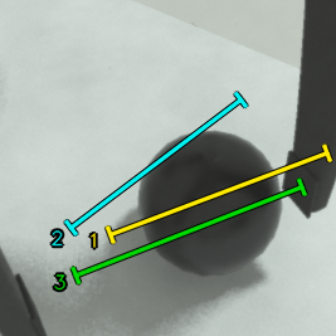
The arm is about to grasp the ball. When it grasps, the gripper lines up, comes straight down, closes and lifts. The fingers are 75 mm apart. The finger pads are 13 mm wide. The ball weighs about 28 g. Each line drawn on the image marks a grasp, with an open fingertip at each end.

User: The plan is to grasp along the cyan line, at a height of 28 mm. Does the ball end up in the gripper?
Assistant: No
